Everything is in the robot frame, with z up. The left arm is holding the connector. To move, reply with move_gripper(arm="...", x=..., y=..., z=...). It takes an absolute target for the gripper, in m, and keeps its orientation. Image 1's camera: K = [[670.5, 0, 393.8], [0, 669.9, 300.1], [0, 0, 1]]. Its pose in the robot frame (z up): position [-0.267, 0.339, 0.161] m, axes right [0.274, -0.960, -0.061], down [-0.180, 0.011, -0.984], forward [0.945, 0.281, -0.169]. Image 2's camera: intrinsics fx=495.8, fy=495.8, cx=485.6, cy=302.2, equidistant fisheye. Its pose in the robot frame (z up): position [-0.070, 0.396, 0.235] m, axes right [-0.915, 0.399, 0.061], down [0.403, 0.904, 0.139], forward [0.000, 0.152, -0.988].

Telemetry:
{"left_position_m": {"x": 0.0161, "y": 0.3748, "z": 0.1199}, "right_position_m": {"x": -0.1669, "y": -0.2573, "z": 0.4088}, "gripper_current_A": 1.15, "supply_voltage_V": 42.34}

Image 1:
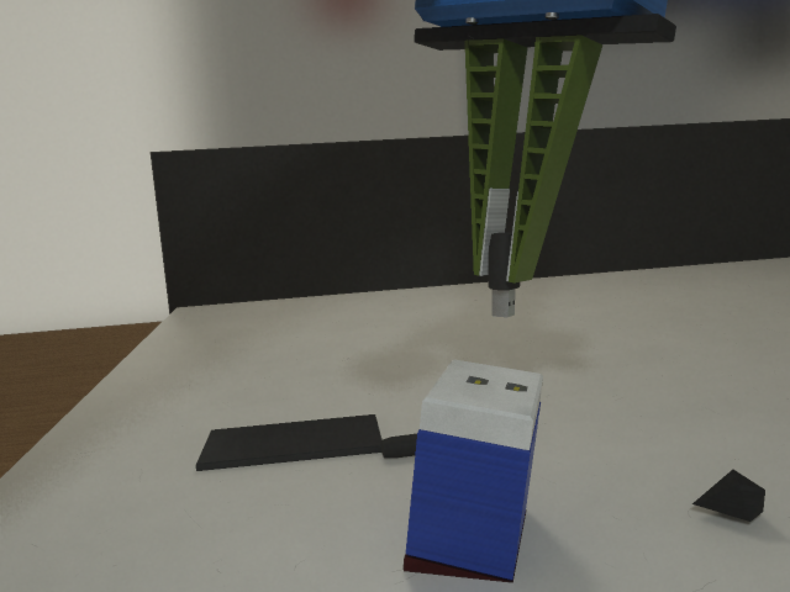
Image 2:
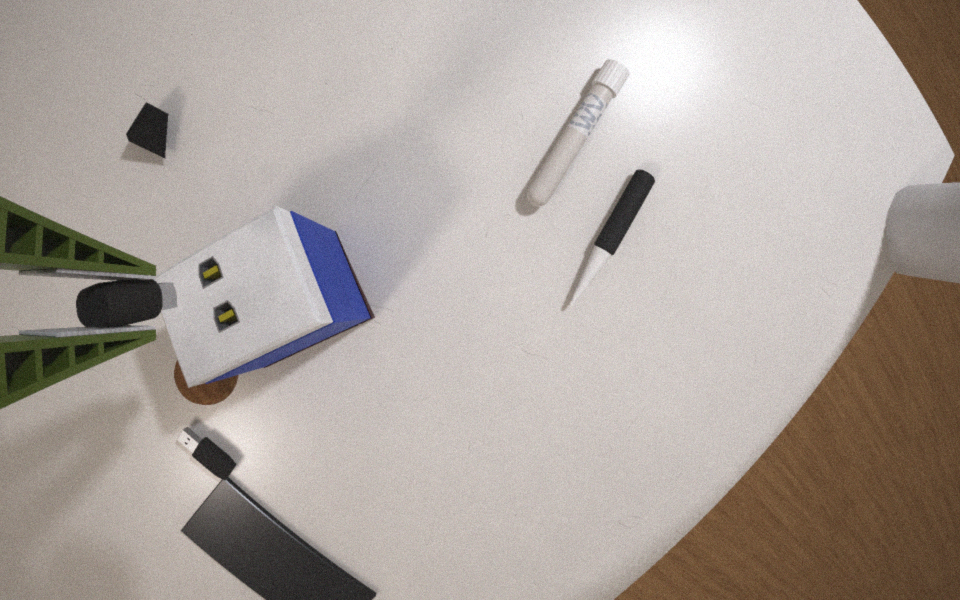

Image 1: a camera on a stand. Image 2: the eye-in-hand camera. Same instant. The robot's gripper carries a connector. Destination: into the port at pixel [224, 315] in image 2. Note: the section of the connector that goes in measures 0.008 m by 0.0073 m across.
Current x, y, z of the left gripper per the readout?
{"x": 0.0161, "y": 0.3748, "z": 0.1199}

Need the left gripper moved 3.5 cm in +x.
move_gripper(arm="left", x=0.0511, y=0.3748, z=0.1199)
